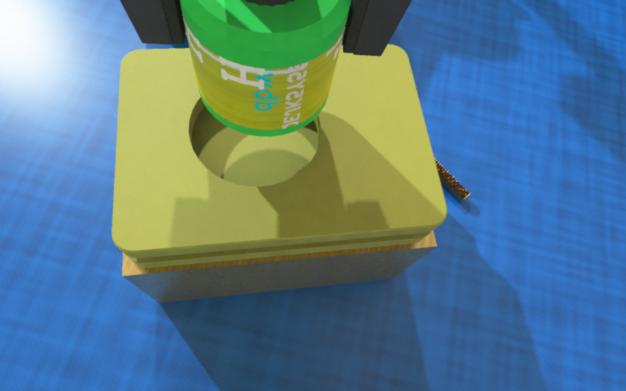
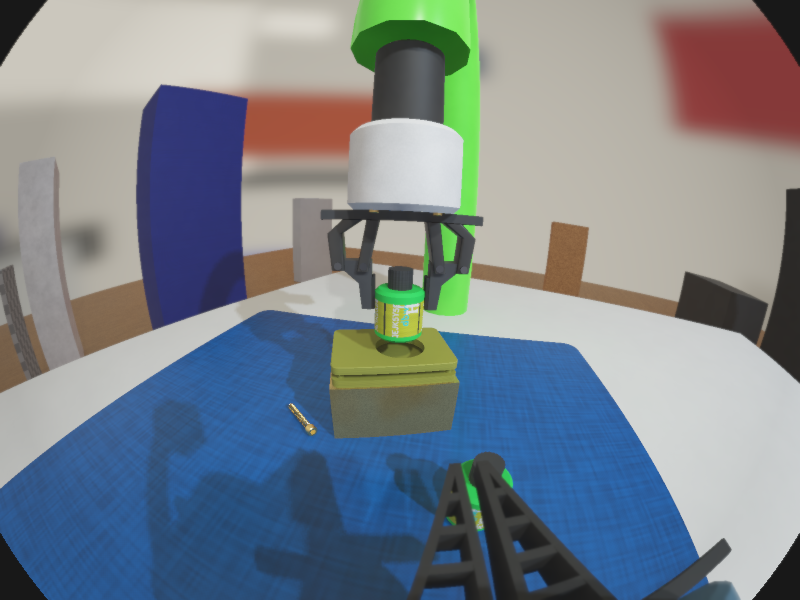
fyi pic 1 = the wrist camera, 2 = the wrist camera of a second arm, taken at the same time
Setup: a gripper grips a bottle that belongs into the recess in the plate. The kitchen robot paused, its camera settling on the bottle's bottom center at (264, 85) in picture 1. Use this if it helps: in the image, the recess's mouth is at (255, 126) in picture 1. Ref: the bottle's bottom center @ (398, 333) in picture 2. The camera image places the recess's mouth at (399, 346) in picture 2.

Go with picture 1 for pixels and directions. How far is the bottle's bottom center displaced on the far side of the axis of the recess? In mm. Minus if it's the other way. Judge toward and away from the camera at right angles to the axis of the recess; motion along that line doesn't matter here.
4.7
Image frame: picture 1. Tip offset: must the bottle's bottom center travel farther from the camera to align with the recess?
no
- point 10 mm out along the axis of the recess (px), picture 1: (255, 104)
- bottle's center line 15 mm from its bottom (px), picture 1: (265, 40)
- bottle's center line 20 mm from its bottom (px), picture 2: (399, 305)
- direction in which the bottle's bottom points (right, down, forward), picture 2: [-0.04, 0.95, 0.30]
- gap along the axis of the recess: 11.3 mm
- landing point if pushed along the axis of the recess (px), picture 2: (397, 349)
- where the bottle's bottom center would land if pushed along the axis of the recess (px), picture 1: (264, 111)
